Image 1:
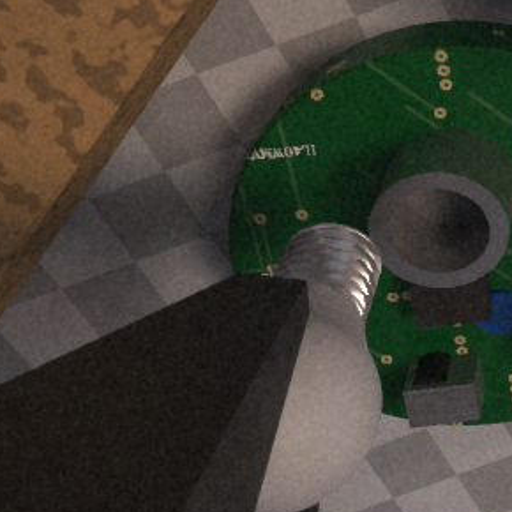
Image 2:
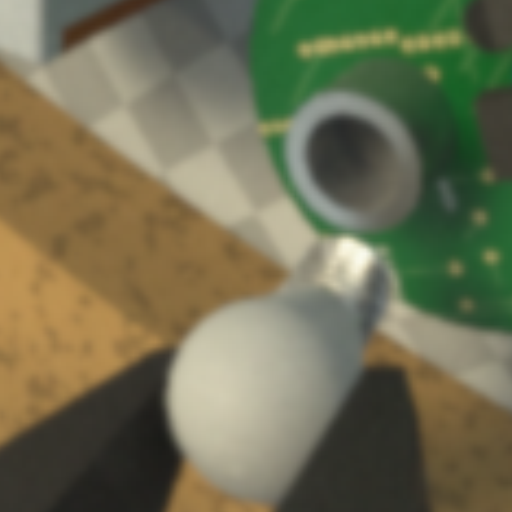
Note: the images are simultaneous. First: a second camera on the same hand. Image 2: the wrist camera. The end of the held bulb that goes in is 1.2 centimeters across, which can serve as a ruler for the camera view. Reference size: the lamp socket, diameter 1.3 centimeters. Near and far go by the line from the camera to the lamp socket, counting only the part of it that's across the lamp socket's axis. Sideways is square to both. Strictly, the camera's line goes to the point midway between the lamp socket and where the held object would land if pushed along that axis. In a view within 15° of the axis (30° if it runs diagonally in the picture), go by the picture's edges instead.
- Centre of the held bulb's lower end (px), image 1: (334, 259)
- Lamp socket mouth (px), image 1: (439, 231)
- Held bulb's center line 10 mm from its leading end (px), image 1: (313, 312)
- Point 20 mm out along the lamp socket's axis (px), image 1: (414, 325)
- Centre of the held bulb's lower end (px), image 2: (348, 278)
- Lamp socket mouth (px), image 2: (352, 164)
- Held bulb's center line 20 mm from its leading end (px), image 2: (287, 373)
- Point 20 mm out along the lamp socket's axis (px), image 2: (276, 241)
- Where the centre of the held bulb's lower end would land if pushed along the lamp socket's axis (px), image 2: (369, 252)
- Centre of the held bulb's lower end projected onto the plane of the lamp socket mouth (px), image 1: (345, 231)
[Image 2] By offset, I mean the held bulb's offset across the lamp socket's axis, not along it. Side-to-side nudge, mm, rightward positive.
-9 mm
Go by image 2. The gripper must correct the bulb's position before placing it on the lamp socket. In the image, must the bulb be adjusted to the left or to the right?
To the left
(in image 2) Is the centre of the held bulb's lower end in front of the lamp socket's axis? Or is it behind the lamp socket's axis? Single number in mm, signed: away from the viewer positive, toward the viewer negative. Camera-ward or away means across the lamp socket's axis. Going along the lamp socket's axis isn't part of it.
8
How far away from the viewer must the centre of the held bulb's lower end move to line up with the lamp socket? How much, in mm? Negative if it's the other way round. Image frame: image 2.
-8
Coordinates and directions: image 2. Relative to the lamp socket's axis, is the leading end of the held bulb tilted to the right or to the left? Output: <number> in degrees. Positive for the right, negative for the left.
-3.5
